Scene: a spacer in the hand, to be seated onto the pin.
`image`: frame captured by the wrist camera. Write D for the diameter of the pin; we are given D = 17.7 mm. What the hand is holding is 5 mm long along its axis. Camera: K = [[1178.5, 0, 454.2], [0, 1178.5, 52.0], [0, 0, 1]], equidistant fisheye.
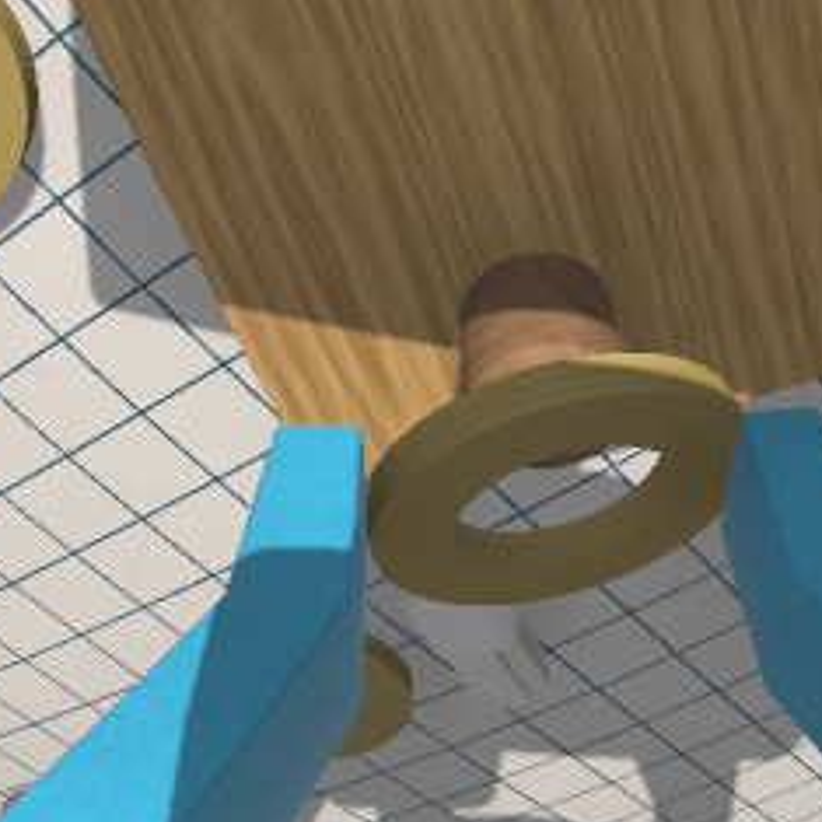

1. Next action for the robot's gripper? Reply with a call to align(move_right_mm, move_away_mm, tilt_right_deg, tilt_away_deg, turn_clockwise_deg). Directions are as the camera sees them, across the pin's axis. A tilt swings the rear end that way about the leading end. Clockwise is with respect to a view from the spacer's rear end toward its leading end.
align(0.3, -0.8, -9, -14, 0)

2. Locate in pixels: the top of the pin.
(550,422)

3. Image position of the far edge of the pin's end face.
(556,467)

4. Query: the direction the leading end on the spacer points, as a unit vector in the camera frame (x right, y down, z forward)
[-0.21, -0.60, 0.77]

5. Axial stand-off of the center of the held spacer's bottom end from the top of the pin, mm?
7 mm

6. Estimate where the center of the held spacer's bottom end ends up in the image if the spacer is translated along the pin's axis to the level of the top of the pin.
(548,428)
